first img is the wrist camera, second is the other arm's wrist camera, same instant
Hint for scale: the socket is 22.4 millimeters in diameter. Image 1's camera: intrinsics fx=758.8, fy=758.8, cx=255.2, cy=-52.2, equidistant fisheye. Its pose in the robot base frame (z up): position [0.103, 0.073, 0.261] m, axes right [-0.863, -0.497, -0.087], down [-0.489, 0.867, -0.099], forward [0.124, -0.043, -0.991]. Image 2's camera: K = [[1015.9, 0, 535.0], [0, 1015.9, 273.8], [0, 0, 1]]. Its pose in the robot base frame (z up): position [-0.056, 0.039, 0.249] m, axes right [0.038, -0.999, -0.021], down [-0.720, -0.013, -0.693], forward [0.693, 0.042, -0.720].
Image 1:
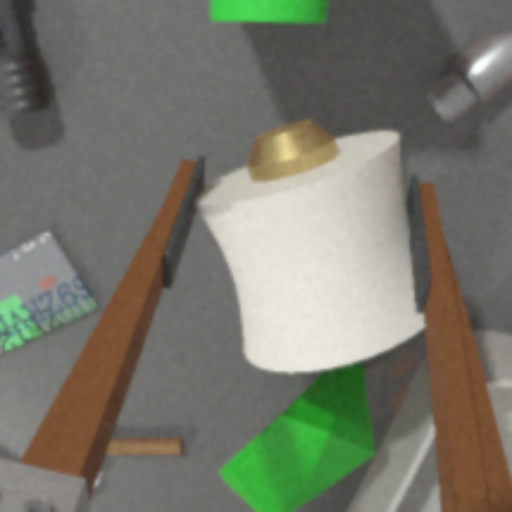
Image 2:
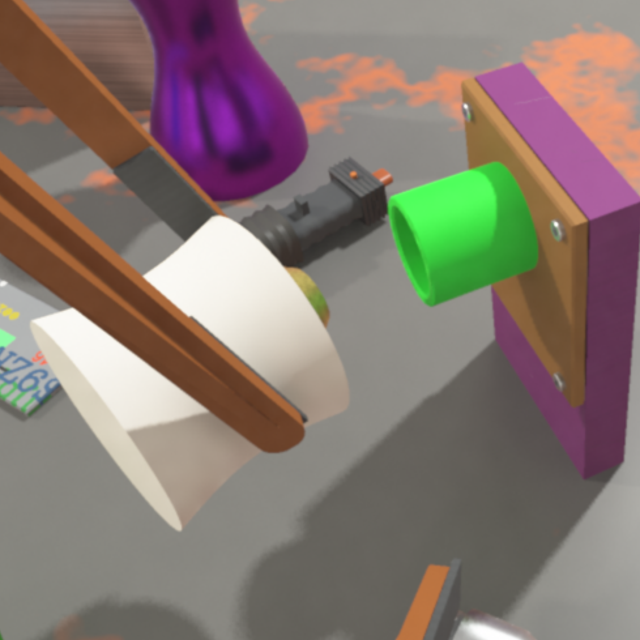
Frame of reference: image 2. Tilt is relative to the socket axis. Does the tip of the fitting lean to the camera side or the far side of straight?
It leans to the far side, by 13°.

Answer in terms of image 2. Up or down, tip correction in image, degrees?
Down 13°

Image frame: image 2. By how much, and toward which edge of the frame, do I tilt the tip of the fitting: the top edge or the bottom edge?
13° toward the bottom edge

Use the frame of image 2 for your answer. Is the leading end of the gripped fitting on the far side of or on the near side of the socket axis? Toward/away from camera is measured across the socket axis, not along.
near side

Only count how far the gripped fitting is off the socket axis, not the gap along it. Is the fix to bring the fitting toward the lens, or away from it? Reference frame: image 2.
Away from the lens, 4.6 mm.

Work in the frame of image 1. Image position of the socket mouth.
(268, 21)

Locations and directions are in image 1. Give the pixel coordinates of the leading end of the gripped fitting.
(283, 129)

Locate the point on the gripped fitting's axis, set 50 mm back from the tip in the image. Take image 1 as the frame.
(343, 316)

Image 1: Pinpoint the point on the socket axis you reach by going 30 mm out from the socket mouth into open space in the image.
(266, 145)

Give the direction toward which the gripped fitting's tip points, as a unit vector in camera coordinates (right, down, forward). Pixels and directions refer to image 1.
[-0.30, -0.95, 0.12]

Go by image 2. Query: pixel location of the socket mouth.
(409, 252)

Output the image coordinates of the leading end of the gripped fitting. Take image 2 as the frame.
(310, 294)

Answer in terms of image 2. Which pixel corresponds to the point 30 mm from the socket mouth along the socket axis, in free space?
(288, 295)

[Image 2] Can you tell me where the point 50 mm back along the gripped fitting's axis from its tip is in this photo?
(111, 424)

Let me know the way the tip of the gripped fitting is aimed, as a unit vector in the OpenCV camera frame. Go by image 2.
[0.71, -0.52, 0.48]

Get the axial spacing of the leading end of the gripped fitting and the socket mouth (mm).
25.7 mm

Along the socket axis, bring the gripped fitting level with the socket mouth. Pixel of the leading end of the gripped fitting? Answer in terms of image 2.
(415, 256)

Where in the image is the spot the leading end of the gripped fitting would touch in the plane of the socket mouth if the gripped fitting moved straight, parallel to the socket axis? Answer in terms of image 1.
(285, 22)

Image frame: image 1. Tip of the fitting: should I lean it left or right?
Right.

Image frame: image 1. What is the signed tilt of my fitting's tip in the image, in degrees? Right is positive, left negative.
-18°
